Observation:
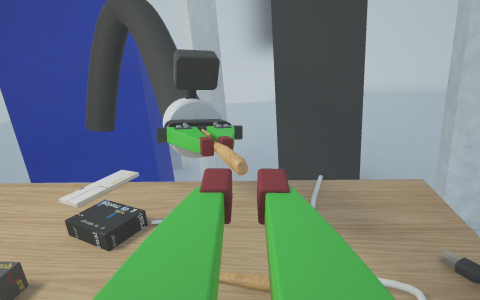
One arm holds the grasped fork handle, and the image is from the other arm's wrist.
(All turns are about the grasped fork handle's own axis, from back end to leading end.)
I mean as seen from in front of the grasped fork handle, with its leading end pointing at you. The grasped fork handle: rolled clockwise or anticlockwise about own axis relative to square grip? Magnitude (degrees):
Anticlockwise, 24.7 degrees

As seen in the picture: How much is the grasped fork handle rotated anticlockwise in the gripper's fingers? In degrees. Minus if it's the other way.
24.7
